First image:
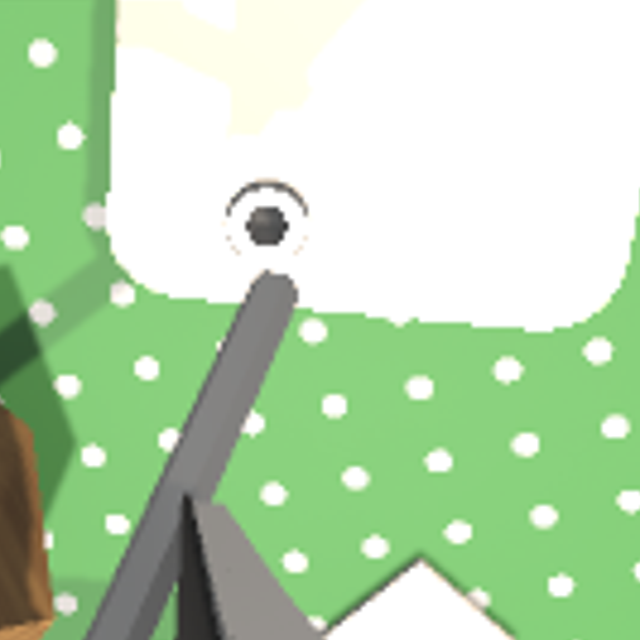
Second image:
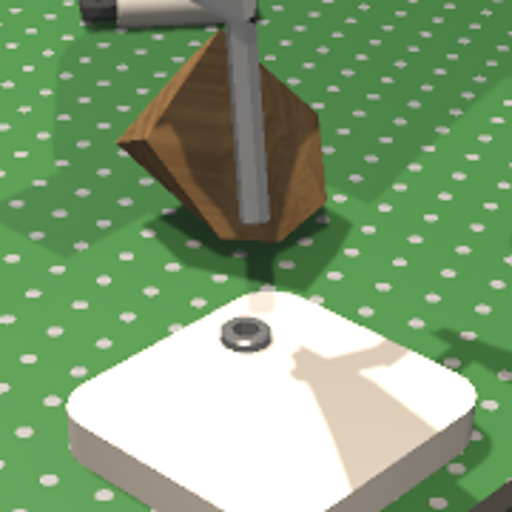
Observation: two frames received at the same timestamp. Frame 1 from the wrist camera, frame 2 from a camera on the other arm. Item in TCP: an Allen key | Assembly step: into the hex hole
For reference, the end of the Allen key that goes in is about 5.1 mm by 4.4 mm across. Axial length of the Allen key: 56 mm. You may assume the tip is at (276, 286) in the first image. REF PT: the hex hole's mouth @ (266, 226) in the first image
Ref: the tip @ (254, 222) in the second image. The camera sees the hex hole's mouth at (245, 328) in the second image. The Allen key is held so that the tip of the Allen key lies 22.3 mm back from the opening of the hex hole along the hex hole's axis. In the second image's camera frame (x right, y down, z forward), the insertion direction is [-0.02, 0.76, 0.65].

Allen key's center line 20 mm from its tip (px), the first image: (209, 435)
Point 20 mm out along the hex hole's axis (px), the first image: (257, 304)
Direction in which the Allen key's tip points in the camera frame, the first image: [0.39, -0.68, 0.62]
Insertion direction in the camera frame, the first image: [0.18, -0.44, 0.88]
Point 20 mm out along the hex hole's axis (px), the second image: (247, 225)
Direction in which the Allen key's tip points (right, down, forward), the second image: [0.07, 0.95, 0.30]
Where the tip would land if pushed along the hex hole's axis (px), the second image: (252, 339)
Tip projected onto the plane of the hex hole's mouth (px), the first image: (285, 200)
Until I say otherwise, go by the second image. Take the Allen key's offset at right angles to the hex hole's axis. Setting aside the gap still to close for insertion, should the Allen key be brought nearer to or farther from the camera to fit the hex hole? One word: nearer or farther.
farther
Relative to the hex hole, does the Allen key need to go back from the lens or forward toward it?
Back from the lens, 3 mm.
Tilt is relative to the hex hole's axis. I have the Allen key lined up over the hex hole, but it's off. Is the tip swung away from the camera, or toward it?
Toward the camera.
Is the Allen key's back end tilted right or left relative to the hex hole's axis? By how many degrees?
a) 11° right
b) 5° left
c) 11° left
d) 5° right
b
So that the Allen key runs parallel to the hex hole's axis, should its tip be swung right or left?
Left
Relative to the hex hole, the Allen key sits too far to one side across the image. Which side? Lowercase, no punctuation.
right
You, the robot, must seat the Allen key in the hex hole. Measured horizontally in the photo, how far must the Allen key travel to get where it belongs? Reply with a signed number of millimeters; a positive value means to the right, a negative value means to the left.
-1 mm
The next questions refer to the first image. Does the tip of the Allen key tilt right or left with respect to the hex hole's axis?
Right
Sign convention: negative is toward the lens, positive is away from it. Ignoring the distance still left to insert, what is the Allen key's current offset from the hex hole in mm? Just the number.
-3
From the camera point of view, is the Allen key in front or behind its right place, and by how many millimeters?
In front, 3 mm
